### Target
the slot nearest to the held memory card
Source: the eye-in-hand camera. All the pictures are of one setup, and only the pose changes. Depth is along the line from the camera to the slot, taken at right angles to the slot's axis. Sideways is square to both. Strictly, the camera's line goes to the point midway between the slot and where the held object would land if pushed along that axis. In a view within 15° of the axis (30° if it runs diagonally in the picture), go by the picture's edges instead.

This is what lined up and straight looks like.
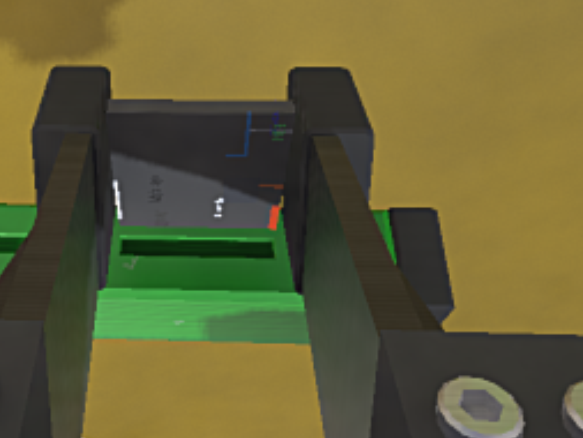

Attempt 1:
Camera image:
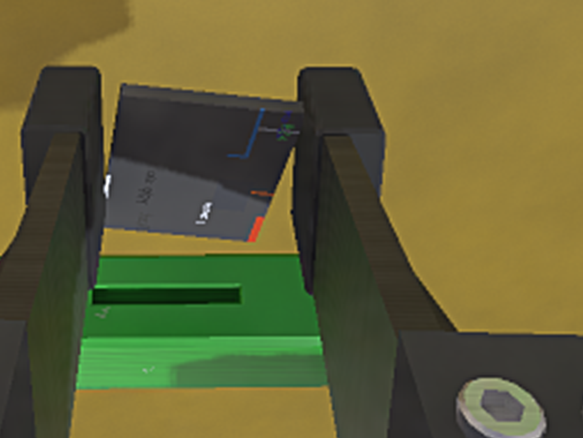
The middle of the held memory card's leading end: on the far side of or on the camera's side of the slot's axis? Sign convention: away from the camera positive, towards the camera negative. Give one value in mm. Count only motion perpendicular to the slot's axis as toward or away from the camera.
2
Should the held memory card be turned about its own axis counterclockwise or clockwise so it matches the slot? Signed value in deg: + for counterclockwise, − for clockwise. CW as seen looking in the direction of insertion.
4
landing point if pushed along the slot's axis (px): [170, 283]
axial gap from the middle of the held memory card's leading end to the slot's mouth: 18 mm

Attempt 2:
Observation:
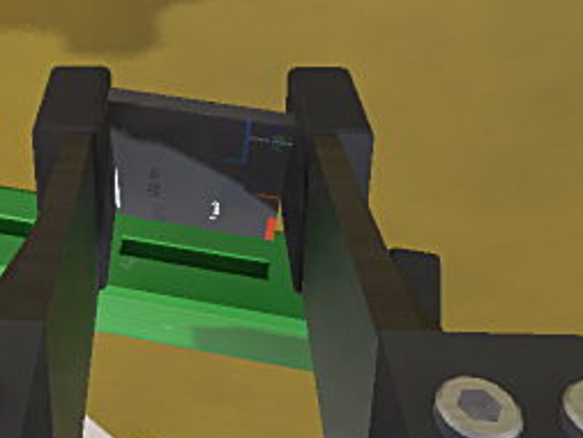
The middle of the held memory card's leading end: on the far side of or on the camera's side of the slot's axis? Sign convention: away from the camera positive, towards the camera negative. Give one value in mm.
0
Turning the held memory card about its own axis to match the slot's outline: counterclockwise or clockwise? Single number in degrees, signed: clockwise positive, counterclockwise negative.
0
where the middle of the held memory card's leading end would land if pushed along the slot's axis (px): [194, 258]
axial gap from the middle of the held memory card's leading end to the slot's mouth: 13 mm

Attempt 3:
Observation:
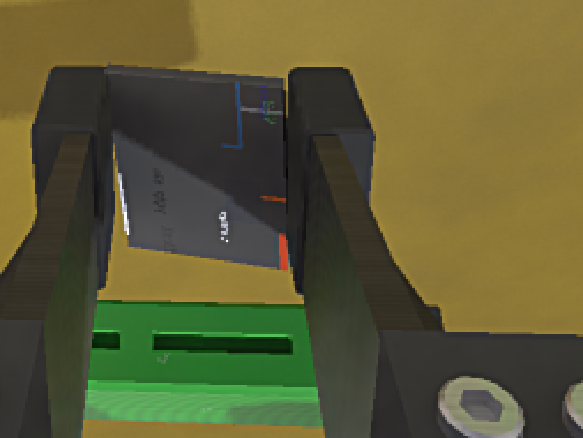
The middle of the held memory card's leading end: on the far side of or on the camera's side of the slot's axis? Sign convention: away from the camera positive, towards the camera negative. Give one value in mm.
-1
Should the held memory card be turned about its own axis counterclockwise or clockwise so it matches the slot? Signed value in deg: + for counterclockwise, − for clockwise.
13
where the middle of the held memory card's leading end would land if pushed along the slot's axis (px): [203, 343]
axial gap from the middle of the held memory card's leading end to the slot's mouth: 37 mm

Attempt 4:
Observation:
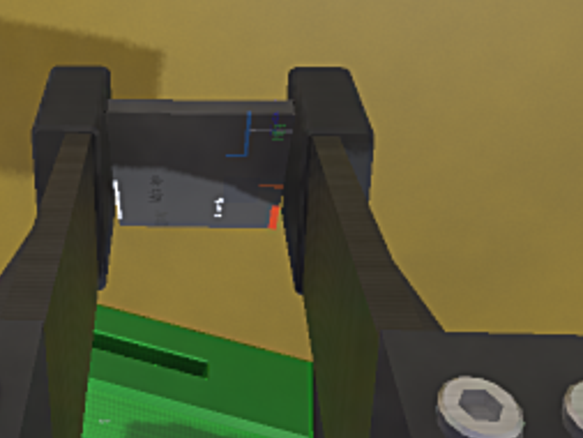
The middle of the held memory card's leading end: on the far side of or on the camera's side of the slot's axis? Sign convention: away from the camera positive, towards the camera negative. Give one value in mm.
2
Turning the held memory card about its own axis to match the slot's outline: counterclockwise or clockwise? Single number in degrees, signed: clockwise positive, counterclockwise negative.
8
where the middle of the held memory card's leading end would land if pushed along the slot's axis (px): [150, 343]
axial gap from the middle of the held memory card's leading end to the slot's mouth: 35 mm

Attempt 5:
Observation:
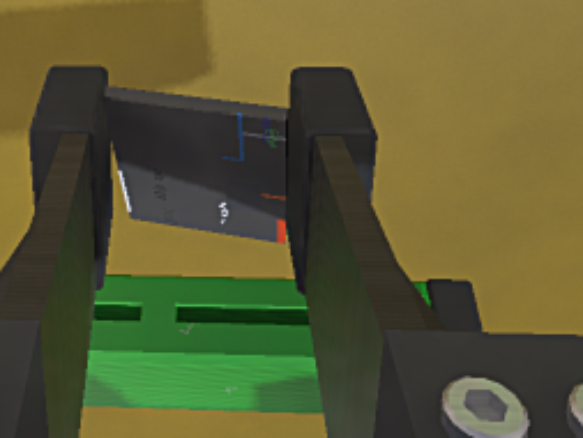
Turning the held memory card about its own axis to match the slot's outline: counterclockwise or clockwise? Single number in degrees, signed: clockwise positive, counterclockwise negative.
-11
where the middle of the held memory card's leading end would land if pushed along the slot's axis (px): [204, 313]
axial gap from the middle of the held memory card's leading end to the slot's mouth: 27 mm

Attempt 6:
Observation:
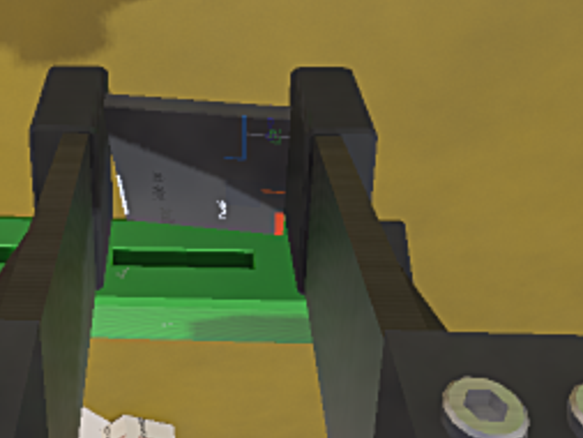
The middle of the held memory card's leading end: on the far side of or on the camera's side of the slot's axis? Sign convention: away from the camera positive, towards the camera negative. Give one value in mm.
-3
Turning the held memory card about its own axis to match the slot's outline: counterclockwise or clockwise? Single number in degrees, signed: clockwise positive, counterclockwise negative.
-6
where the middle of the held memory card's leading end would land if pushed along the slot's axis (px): [201, 275]
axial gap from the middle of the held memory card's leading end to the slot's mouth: 22 mm

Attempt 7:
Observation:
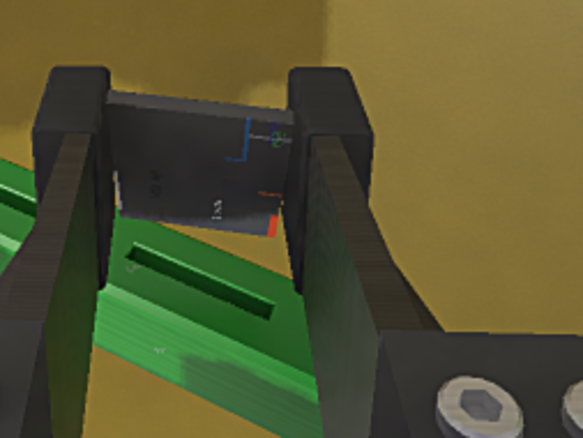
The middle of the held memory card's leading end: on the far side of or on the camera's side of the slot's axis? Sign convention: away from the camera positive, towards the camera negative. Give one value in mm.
2
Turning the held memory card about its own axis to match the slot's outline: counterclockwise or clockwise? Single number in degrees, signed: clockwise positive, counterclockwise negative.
17
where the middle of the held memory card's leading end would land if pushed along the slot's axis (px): [194, 268]
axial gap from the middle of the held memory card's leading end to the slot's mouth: 12 mm
